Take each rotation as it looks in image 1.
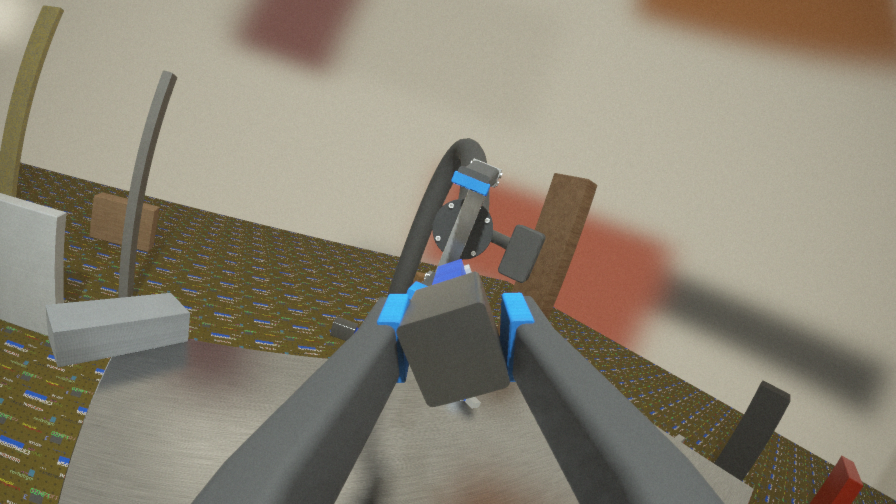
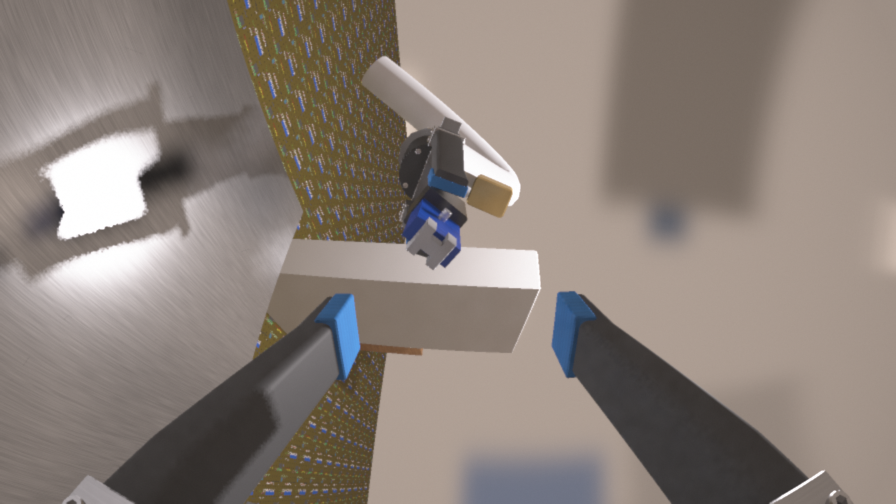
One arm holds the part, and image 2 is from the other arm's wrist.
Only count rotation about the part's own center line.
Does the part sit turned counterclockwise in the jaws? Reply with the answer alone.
yes
